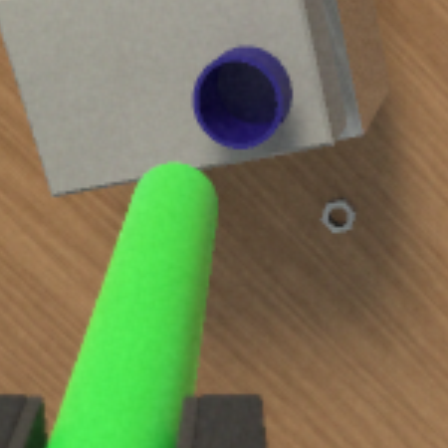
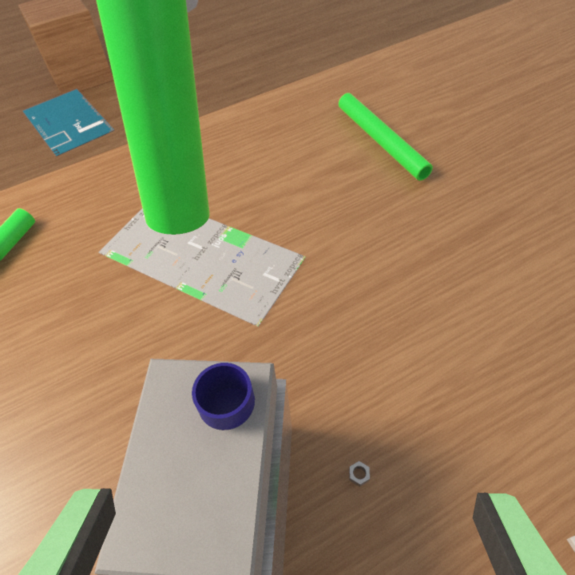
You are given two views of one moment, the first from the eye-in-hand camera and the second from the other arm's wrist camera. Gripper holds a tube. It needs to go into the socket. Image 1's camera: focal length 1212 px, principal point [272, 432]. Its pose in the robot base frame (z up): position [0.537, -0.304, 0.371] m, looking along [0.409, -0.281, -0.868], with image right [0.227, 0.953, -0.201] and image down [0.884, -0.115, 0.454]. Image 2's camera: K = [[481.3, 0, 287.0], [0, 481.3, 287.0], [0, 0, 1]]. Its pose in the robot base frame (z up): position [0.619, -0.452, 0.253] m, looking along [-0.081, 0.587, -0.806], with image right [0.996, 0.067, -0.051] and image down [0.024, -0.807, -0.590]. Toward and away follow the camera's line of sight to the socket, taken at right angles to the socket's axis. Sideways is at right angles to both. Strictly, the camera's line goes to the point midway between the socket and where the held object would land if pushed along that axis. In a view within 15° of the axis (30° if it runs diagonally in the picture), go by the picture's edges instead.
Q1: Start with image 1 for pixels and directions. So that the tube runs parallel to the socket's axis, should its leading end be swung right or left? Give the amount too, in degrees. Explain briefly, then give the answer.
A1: Leading end at [175, 204]
50 mm back along its center line: [149, 316]
If it were straight, that would be at [77, 310]
The difference has a component of 70.5 px right
At about 7.01 px/mm, that's 70.5 / 7.01 = 10.1 mm
Its back end leans asin(10.1 / 50) = 12° that way, so its leading end points left
So: right, 12°
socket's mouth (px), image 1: [237, 103]
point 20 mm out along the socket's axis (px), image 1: [216, 123]
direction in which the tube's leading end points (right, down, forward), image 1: [0.00, -0.47, 0.88]
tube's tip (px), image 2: [177, 215]
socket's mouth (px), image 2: [221, 389]
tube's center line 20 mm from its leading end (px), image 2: [164, 134]
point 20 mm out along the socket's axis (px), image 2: [211, 363]
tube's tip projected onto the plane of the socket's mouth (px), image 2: [228, 370]
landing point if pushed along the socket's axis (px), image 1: [269, 103]
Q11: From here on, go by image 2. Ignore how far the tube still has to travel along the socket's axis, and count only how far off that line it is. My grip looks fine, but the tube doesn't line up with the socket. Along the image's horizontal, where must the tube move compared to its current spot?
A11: To the left of it.
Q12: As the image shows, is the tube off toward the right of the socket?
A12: Yes
